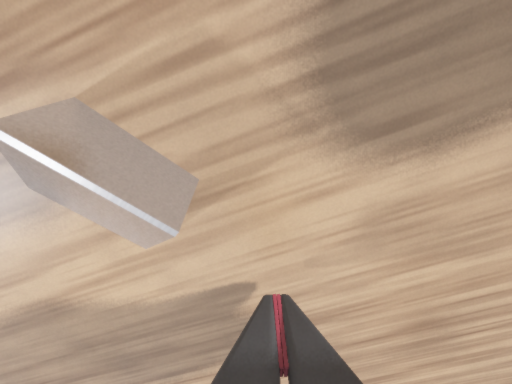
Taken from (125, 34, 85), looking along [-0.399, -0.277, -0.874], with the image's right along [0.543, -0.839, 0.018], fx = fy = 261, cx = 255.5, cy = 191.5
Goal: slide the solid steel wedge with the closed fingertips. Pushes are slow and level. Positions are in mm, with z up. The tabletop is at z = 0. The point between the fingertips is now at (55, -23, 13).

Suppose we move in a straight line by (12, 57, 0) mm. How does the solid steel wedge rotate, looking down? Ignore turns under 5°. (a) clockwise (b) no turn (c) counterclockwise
b

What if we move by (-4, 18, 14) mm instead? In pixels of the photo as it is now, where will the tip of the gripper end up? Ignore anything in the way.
(231, 320)

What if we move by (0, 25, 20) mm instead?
(217, 323)

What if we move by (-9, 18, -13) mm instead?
(229, 270)
